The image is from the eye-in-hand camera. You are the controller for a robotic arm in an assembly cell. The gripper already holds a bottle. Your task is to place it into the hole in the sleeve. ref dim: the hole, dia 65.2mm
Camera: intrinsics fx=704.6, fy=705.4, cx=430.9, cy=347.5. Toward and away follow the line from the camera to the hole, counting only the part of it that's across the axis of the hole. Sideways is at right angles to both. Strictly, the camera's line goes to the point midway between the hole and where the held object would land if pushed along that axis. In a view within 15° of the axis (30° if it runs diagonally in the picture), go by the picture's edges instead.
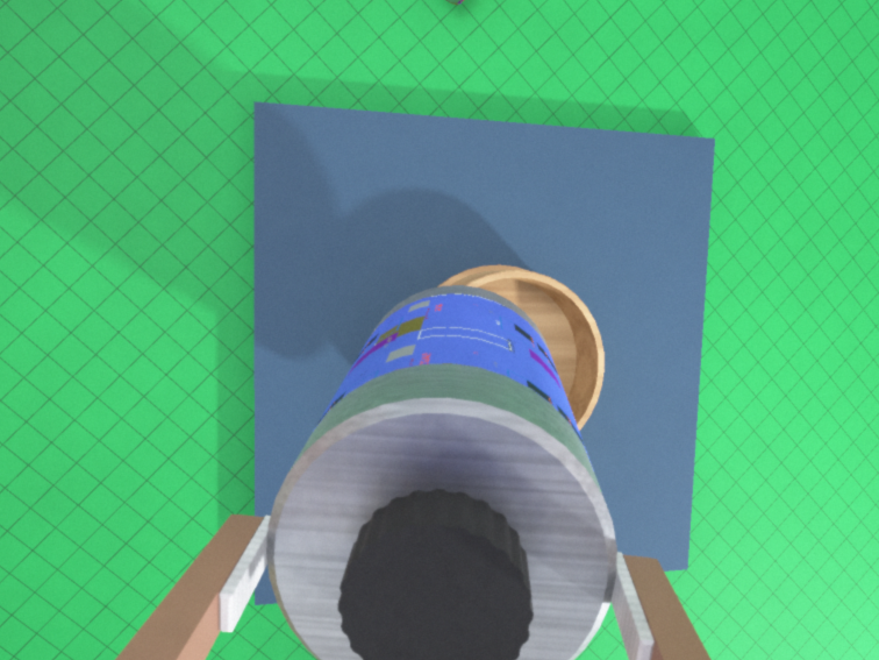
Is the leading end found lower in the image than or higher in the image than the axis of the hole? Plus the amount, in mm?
lower, 11.2 mm
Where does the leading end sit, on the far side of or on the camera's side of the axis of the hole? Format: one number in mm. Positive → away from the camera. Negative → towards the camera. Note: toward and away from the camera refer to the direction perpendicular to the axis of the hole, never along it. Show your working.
Leading end at [456, 378], hole at [514, 369]
Gap along the axis ≈ 11.3 mm
Pushed straight in, it lands at [447, 373]
Its miss has a component of 59.2 px towards the camera
Scale that way ≈ 2.68 px/mm
Offset = 59.2 / 2.68 = 22.1 mm
Final answer: -22.1
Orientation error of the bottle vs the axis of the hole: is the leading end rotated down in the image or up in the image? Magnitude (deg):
up, 15°
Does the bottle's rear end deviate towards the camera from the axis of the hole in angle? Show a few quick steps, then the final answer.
Leading end at [456, 378]
50 mm back along its center line: [451, 435]
If it were straight, that would be at [507, 405]
The difference has a component of 35.1 px towards the camera
At about 3.54 px/mm, that's 35.1 / 3.54 = 9.9 mm
Its rear end leans asin(9.9 / 50) = 11° that way, so its leading end points away from the camera
Final answer: yes
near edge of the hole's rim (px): [434, 332]
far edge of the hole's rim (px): [589, 403]
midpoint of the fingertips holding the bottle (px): [440, 548]
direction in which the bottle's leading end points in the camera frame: [0.06, -0.26, 0.96]
